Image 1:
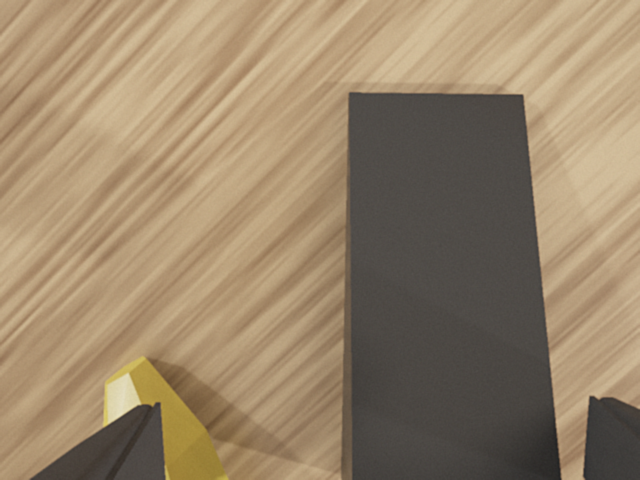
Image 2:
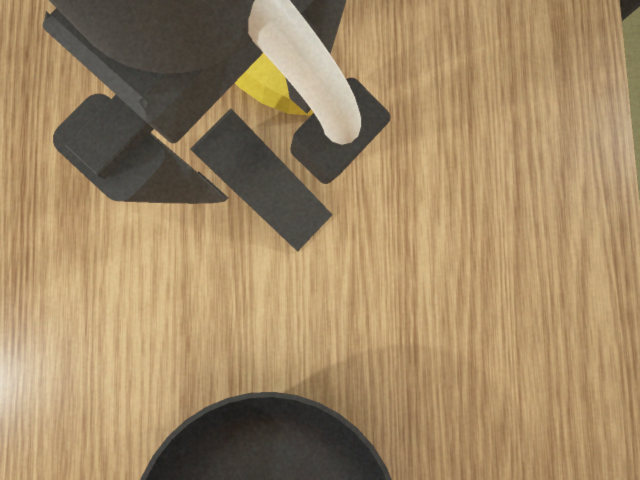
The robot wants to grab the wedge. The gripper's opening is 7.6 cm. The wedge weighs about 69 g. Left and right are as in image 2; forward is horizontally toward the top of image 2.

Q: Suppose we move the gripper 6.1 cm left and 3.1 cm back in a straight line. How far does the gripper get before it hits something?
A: About 3.7 cm
